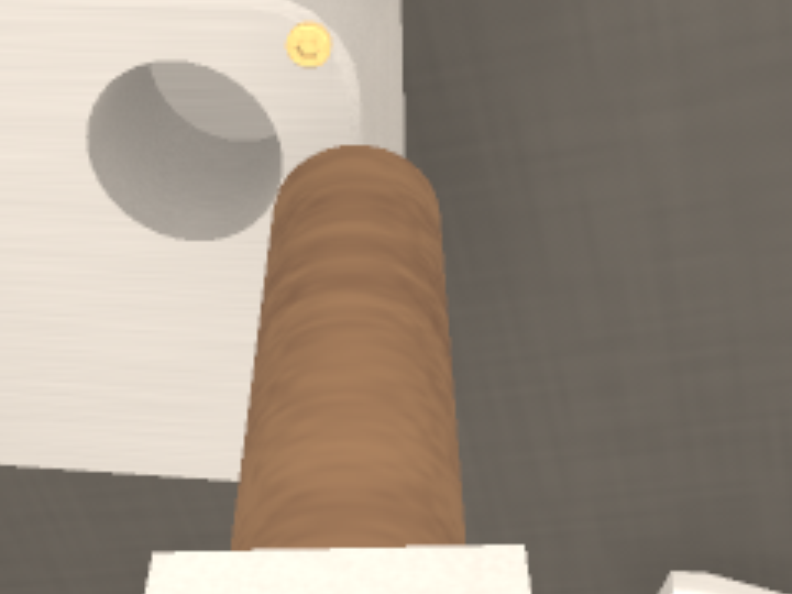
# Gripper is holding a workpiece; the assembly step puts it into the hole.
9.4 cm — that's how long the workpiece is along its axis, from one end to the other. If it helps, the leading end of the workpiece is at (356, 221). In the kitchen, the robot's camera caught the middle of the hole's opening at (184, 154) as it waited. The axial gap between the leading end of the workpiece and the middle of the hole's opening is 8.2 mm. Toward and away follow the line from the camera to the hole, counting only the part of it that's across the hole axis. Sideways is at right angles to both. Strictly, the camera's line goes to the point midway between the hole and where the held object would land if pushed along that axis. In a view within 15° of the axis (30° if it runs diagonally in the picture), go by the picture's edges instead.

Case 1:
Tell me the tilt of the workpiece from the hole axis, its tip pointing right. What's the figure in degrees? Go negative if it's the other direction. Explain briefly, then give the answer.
Tip at (356, 221)
50 mm back along its center line: (350, 482)
If it were straight, that would be at (275, 491)
The difference has a component of 63.5 px right
At about 10.76 px/mm, that's 63.5 / 10.76 = 5.9 mm
Its rear end leans asin(5.9 / 50) = 7° that way, so its tip points left
So: -7
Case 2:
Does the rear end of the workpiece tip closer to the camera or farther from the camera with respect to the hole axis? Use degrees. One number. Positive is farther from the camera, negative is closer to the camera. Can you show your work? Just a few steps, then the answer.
Tip at (356, 221)
50 mm back along its center line: (350, 482)
If it were straight, that would be at (275, 491)
The difference has a component of 32.8 px closer to the camera
At about 8.12 px/mm, that's 32.8 / 8.12 = 4.0 mm
Its rear end leans asin(4.0 / 50) = 5° that way, so its tip points farther from the camera
So: -5
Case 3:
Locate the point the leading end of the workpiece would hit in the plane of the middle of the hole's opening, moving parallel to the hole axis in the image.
(366, 188)
